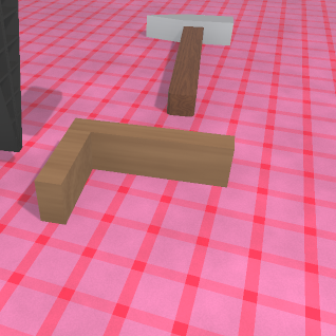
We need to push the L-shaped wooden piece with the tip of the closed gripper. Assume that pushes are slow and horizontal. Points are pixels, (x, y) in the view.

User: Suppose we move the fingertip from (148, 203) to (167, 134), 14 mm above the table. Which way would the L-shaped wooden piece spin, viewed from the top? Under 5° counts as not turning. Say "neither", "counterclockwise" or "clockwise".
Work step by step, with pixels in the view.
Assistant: In the view, it goes mostly up.
The center of mass is at (122, 159).
The push's line passes right of the center of mass.
Pushing up, right of the center of mass, turns it counterclockwise.
Answer: counterclockwise
